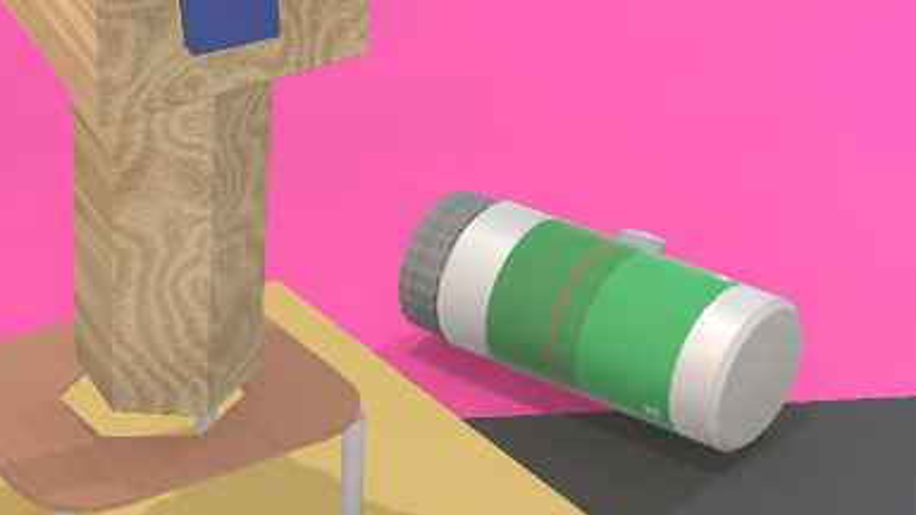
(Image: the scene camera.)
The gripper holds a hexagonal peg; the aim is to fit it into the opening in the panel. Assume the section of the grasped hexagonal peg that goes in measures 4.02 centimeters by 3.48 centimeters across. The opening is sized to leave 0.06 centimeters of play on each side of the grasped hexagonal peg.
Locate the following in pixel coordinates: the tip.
(167, 366)
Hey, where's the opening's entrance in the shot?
(151, 390)
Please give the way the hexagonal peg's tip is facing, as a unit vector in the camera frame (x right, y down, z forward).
[0.08, 0.70, 0.71]
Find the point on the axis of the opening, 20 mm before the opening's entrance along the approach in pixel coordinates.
(150, 310)
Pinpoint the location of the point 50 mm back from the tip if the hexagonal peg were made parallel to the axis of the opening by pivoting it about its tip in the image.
(166, 157)
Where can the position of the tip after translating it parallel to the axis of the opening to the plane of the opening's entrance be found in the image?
(167, 402)
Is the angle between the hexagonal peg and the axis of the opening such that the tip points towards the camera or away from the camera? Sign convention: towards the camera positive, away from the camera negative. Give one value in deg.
-9
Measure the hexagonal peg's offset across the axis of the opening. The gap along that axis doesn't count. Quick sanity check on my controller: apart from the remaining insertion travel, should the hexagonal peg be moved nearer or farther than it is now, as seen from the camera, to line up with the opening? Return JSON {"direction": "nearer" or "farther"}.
{"direction": "farther"}
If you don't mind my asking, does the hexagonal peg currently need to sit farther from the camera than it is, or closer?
farther
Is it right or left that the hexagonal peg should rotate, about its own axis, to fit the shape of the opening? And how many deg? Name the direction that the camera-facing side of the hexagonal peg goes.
Right, 6°
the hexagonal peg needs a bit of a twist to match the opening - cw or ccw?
ccw
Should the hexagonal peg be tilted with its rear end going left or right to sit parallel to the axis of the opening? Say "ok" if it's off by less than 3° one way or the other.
ok
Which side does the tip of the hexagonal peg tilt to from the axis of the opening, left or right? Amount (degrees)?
Left, 1°
